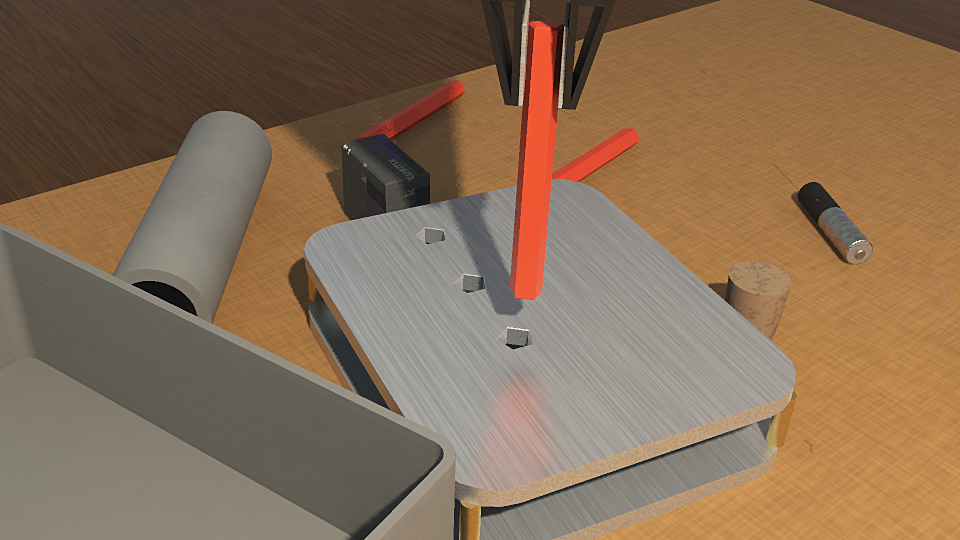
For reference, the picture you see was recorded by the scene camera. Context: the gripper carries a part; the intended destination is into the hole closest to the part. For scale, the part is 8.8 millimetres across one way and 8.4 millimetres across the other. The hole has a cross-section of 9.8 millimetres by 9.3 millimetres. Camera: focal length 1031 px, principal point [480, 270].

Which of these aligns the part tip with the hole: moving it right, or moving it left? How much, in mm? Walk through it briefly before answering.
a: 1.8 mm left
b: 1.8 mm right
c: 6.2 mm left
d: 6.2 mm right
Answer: Tip at [525, 293], hole at [515, 337]
Gap along the axis ≈ 14.3 mm
Pushed straight in, it lands at [522, 335]
Its miss has a component of 6.4 px right
Scale that way ≈ 3.6 px/mm
Offset = 6.4 / 3.6 = 1.8 mm
Answer: a

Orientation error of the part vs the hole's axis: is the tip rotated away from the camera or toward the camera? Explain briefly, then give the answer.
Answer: If it were straight, the part would be seen about 55° from end-on
It's seen about 62° from end-on
Its tail end leans 62 - 55 = 7° away from the camera, so its tip points toward the camera
Answer: toward

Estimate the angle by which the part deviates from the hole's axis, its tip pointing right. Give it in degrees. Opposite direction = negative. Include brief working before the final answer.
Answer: Tip at [525, 293]
50 mm back along its center line: [539, 116]
If it were straight, that would be at [537, 125]
The difference has a component of 1.5 px right
At about 4.07 px/mm, that's 1.5 / 4.07 = 0.4 mm
Its tail end leans asin(0.4 / 50) = 0° that way
Answer: 0

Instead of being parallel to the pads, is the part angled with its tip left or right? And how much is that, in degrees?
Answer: left, 1°

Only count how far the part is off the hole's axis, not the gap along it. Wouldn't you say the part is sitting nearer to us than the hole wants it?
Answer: No
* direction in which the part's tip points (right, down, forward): [-0.05, 0.89, 0.45]
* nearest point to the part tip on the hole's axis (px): [518, 295]
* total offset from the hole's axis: 2.1 mm
